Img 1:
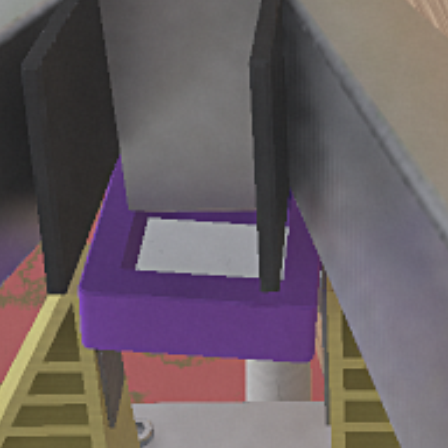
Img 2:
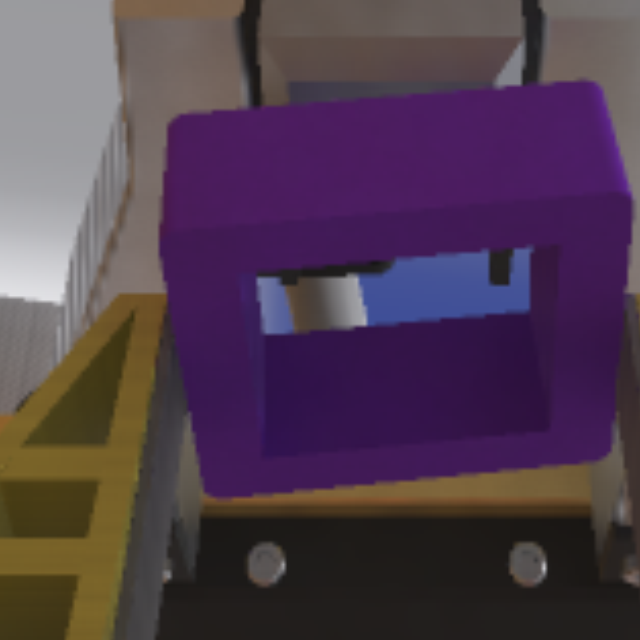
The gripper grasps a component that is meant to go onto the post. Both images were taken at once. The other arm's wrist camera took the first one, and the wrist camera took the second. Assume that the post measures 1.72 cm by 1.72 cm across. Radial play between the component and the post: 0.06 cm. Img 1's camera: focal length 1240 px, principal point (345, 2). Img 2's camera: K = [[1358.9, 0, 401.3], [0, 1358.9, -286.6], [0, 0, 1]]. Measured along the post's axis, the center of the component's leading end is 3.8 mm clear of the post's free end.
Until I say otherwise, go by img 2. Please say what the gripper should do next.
Swing the component's back end 5° to the left, pivoting on its leading end. Move the component 4 mm nearer to the camera. Then slide it straight on.
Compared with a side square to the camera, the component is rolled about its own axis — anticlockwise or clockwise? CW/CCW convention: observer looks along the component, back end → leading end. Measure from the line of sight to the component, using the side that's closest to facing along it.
Clockwise
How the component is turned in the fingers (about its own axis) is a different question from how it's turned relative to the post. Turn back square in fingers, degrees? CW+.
+2°
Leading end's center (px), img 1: (211, 219)
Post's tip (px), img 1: (212, 174)
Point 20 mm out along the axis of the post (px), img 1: (224, 297)
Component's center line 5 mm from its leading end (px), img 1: (211, 251)
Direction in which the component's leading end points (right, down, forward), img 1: [0.06, -0.85, -0.52]
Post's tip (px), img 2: (391, 151)
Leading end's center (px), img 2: (393, 236)
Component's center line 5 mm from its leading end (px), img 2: (399, 304)
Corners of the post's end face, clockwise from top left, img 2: (287, 81), (494, 81), (487, 217), (295, 217)
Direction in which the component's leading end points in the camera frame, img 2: [-0.08, -0.52, 0.85]
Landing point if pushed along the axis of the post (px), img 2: (393, 188)
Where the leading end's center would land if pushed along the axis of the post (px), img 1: (209, 194)
